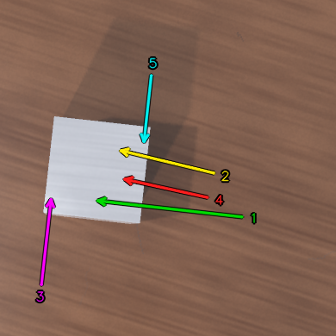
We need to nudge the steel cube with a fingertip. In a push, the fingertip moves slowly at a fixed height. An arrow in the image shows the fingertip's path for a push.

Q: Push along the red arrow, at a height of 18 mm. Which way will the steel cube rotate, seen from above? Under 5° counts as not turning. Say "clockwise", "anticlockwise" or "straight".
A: straight
